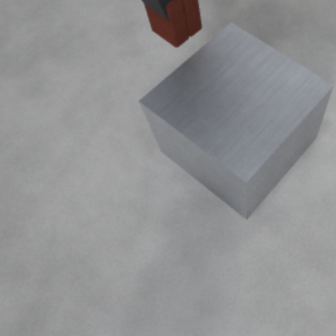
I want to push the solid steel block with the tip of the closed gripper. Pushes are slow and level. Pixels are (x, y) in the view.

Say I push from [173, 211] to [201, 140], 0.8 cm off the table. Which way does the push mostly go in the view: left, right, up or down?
up

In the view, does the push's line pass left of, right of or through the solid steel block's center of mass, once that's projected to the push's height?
Left of it

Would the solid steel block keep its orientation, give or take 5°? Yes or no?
No
